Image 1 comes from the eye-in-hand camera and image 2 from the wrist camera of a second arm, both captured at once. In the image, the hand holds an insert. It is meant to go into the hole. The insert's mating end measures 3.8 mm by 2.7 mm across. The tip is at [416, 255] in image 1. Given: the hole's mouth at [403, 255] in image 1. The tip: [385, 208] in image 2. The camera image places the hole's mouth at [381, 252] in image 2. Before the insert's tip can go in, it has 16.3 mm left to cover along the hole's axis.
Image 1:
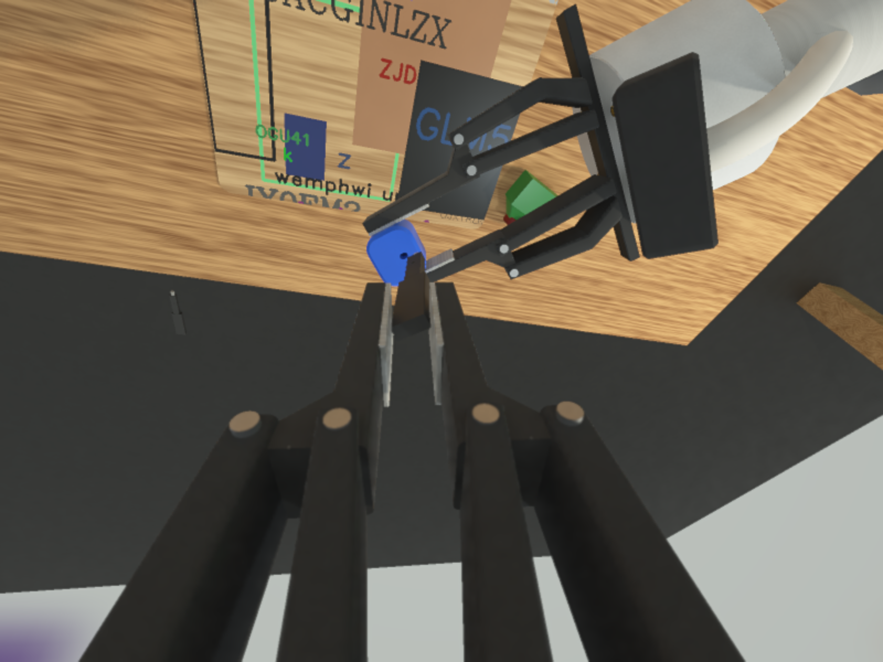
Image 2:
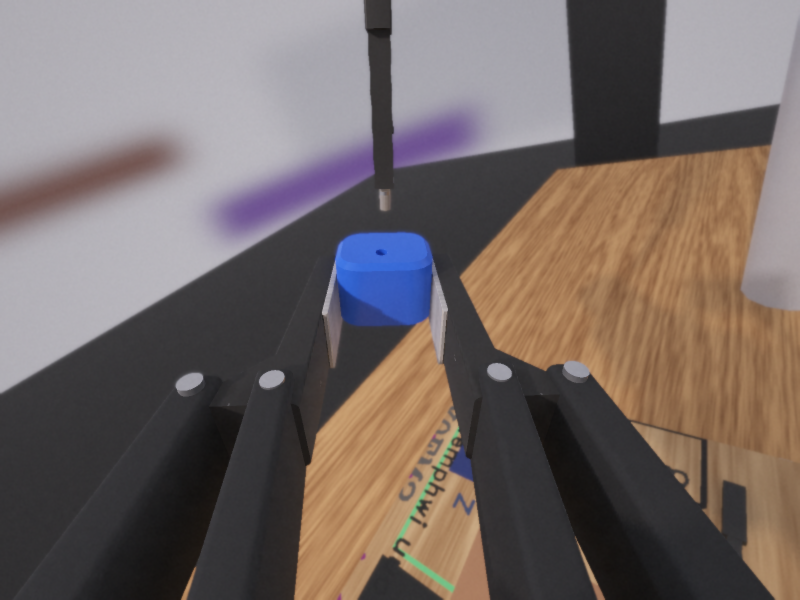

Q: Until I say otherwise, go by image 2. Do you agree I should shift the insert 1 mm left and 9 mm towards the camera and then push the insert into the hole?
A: No. That move goes the wrong way. Move the insert 1 mm left and 9 mm away from the camera. Then push it straight in.

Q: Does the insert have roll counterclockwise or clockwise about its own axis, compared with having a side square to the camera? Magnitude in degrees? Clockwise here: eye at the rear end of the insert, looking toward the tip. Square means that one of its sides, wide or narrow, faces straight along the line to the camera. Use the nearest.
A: Unclear from this view: probably between 8° clockwise and 23° counterclockwise. A closer look or another angle would help.

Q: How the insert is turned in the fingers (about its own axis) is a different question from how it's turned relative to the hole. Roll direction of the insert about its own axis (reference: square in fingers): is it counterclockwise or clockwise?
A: Counterclockwise

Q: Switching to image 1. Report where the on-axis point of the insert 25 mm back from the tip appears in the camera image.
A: [415, 272]

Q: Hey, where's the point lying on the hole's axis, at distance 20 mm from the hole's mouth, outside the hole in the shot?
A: [401, 267]

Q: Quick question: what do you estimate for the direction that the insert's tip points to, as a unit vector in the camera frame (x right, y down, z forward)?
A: [-0.03, -0.45, 0.89]

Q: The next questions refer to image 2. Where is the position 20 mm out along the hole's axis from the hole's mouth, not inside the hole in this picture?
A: [379, 185]

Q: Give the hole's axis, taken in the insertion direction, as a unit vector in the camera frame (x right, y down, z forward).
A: [0.00, 0.85, 0.52]

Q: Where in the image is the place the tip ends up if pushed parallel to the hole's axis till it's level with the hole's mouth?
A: [386, 264]

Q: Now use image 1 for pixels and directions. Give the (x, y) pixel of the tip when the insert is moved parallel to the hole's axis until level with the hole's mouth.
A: [417, 246]

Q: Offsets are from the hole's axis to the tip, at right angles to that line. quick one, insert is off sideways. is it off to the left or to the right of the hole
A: to the right
